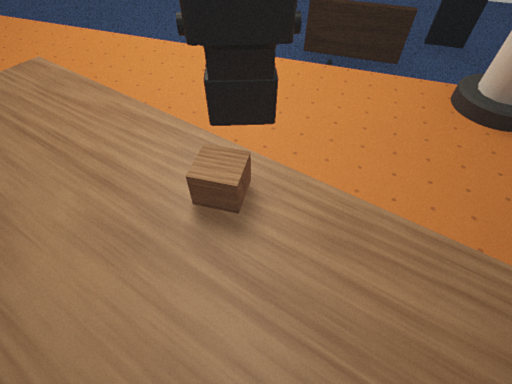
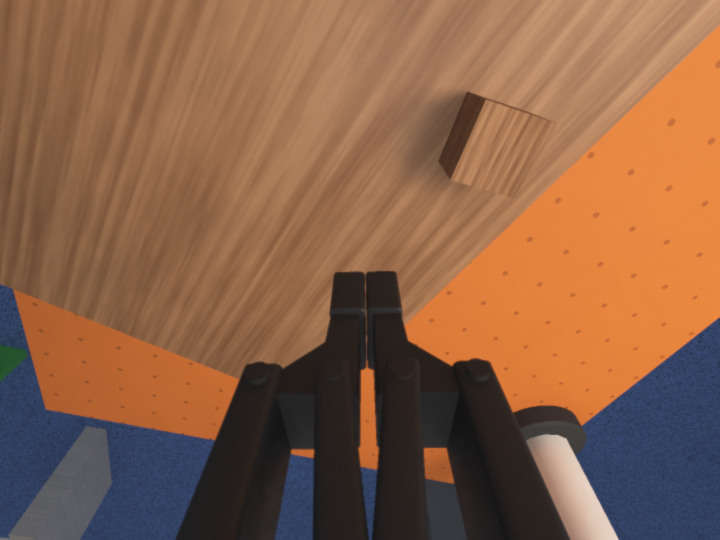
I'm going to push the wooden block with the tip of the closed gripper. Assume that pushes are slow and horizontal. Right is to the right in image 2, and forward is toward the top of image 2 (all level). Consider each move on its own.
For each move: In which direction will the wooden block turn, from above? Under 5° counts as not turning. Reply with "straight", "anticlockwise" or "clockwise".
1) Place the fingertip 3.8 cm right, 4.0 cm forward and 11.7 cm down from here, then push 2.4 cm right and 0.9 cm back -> clockwise
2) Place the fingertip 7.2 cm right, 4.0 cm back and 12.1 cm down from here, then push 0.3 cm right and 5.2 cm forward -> anticlockwise
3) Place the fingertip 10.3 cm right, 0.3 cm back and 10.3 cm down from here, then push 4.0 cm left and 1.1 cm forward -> clockwise
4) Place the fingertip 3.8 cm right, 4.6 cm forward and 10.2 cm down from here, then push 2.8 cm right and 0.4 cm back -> clockwise
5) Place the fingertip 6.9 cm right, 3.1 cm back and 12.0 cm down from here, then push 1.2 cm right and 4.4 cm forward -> anticlockwise
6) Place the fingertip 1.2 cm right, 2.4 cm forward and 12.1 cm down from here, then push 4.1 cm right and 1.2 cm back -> anticlockwise
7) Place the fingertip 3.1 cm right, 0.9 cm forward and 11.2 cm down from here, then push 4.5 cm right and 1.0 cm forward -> anticlockwise
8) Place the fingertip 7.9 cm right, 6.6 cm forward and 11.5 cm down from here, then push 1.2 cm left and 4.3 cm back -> anticlockwise
